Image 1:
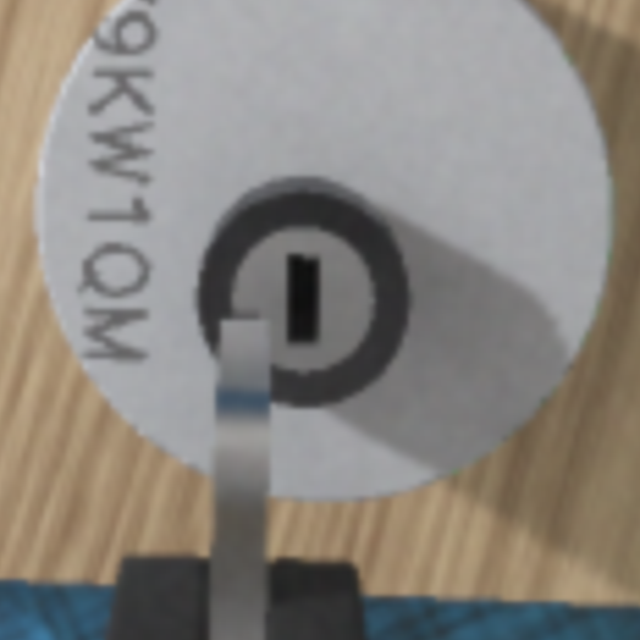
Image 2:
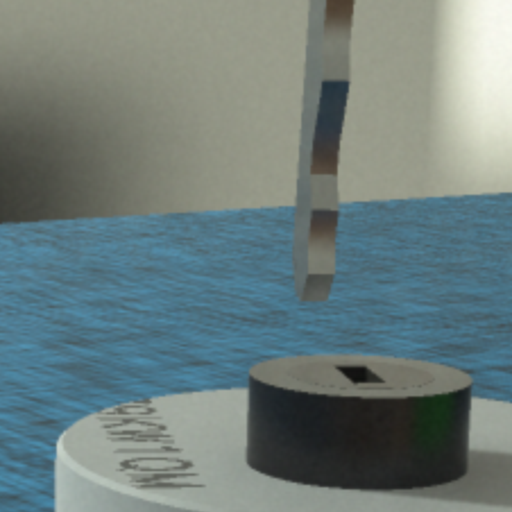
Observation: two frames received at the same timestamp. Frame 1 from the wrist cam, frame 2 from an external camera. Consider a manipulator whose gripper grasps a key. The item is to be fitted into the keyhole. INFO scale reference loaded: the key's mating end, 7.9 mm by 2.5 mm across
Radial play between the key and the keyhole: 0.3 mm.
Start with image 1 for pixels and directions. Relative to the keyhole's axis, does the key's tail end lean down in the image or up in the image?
down
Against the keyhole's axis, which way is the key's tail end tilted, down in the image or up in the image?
down
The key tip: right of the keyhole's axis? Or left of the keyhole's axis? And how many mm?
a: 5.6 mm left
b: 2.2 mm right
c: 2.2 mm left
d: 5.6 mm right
a
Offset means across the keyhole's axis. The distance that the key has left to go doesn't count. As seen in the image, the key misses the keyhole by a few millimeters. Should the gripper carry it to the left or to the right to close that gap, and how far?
To the right, 5.6 mm
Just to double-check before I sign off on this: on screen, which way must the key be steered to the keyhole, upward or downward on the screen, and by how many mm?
Upward, 2.4 mm
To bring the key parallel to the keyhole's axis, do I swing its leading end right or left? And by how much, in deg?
right, 1°
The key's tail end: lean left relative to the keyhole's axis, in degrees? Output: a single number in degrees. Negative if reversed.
-1
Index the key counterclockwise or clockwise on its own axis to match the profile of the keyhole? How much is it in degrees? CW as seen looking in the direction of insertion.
0°
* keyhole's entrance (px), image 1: (303, 299)
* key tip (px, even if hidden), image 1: (244, 345)
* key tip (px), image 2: (311, 298)
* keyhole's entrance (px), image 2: (359, 374)
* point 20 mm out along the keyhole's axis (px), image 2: (368, 164)
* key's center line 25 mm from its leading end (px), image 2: (330, 26)
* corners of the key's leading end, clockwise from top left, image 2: (295, 295), (321, 296), (327, 301), (300, 300)
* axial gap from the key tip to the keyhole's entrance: 7.8 mm
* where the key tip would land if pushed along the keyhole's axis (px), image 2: (308, 380)
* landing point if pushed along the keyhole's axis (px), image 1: (246, 324)
